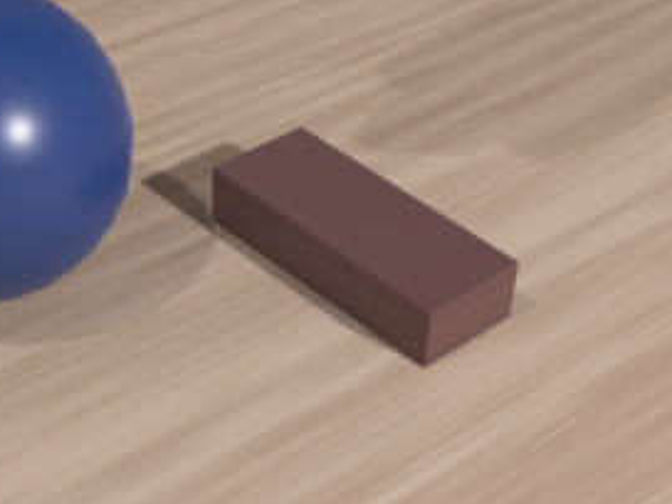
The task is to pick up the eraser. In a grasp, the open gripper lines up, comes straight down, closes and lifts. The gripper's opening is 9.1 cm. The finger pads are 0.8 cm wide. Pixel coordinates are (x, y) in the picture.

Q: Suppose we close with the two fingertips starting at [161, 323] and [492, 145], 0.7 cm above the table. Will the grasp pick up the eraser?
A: Yes
